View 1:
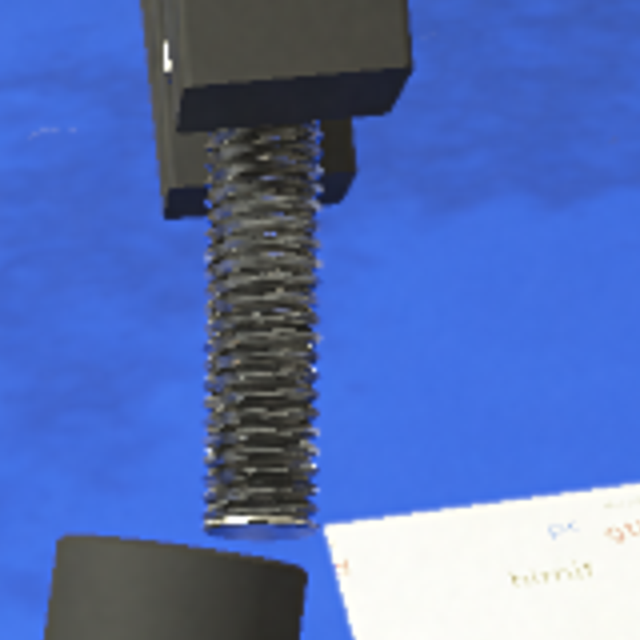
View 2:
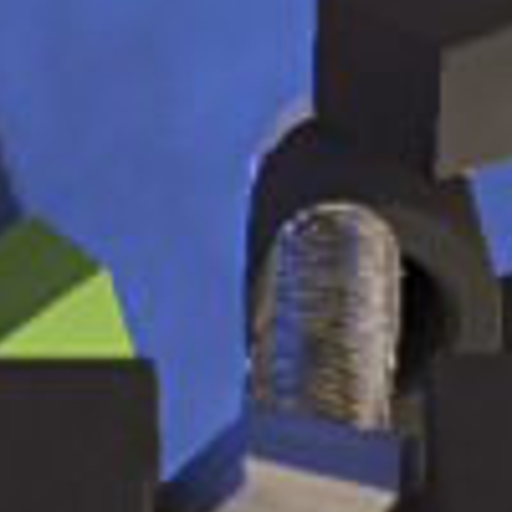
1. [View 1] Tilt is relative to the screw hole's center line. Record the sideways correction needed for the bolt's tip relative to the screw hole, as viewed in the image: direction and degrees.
Left, 6.9°
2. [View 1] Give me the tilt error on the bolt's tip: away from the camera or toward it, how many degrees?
Toward the camera, 4.4°
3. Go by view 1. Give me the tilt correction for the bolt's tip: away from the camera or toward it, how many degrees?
Away from the camera, 4.4°
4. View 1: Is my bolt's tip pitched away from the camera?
No.
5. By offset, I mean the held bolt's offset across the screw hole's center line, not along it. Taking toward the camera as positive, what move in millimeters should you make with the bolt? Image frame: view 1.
2.6 mm
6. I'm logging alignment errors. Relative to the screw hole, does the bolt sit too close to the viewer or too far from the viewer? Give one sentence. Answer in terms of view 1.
It sits too far from the viewer.
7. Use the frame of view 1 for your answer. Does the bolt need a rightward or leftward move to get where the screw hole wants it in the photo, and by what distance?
Leftward, 4.8 mm
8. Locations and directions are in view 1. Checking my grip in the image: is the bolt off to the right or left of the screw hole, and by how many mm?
Right, 4.8 mm
